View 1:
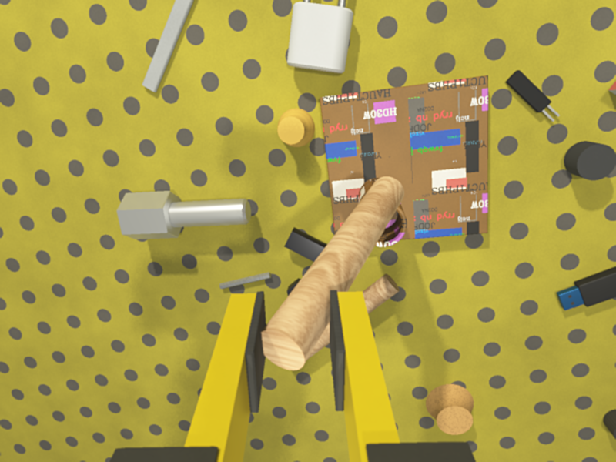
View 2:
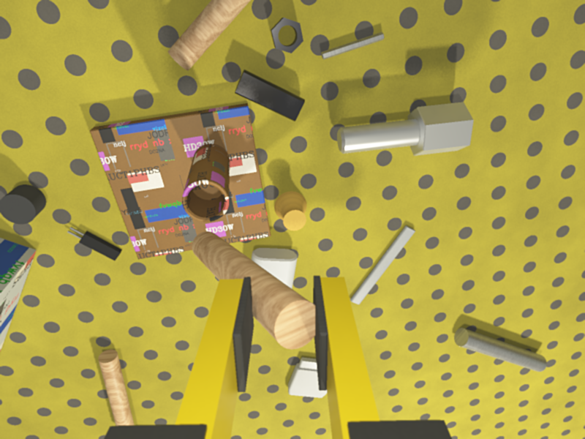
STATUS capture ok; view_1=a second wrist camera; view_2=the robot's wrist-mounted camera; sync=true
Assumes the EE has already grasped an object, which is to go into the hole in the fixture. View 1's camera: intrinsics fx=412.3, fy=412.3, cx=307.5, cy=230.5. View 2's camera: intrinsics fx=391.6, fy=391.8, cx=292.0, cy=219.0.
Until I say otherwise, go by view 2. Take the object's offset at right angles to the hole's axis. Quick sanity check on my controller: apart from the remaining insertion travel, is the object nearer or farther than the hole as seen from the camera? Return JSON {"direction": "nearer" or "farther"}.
{"direction": "farther"}

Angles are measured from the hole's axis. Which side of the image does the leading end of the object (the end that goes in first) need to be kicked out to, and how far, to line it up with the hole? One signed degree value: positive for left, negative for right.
-16°

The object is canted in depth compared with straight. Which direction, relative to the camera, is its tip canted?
Away from the camera

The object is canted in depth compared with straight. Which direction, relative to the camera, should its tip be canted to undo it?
Toward the camera

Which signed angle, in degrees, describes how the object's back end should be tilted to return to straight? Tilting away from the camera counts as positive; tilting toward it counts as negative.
+20°

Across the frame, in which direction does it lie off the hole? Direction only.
right

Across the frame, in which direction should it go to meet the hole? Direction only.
left
